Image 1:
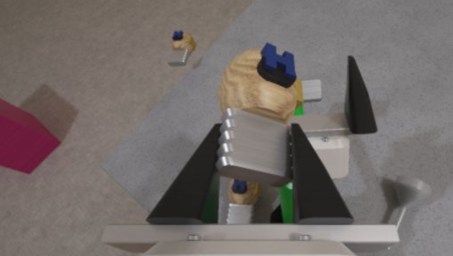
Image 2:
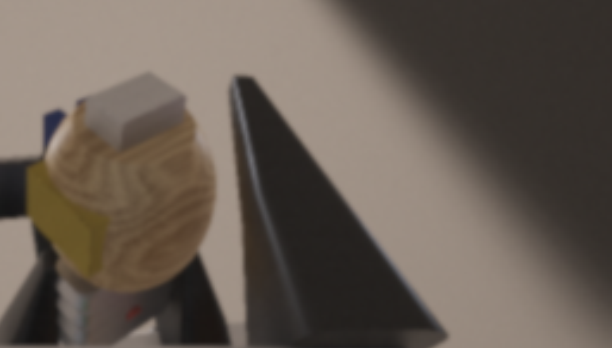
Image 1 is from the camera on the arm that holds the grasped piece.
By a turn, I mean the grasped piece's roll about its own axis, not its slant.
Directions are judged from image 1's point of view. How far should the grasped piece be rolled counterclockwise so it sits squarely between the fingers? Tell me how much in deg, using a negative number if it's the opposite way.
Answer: 29
